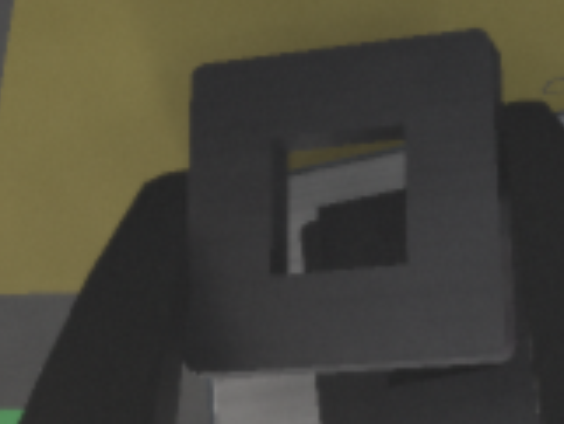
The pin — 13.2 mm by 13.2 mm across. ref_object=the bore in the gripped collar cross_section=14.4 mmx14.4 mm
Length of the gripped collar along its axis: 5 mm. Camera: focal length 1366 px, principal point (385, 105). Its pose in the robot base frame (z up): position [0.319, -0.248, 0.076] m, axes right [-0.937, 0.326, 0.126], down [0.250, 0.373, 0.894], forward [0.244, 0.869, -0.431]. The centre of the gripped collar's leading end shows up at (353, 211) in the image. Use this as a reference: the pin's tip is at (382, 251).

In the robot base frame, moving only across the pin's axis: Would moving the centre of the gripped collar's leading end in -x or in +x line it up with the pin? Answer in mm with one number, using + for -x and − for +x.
1.4
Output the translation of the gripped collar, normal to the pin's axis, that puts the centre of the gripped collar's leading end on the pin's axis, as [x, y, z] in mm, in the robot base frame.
[-1.4, 0.1, 3.3]
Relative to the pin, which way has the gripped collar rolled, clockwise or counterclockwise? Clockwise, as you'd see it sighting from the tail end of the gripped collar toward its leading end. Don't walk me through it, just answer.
Clockwise
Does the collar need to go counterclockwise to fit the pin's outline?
Yes
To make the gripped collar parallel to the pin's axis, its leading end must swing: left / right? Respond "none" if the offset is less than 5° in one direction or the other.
none
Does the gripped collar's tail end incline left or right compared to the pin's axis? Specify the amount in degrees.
3° left
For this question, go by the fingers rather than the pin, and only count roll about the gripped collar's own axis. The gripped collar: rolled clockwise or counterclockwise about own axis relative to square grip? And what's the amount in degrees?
7° clockwise
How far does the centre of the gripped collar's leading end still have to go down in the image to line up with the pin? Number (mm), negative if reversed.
3.0
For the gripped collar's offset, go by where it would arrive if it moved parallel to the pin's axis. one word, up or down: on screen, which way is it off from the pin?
up
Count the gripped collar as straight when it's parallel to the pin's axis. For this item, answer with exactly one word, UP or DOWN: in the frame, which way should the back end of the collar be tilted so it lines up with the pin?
UP
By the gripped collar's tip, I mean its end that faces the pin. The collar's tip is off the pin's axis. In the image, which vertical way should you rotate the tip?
Down
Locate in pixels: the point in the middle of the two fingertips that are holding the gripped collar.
(345, 150)
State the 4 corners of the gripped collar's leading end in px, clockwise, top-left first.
(210, 80), (501, 43), (517, 361), (205, 380)
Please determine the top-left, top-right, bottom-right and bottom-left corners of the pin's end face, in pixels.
(316, 206), (433, 181), (451, 299), (329, 323)
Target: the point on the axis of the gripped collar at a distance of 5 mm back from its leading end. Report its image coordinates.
(338, 200)
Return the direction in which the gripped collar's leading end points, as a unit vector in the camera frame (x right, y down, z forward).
[0.30, 0.29, 0.91]
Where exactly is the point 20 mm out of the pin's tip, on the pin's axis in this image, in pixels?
(330, 187)
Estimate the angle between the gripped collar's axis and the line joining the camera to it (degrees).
23
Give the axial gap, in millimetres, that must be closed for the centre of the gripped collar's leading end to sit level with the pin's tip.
4.8 mm
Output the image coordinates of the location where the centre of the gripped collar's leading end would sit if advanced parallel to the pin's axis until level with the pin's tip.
(365, 225)
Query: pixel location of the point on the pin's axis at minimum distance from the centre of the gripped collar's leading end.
(370, 237)
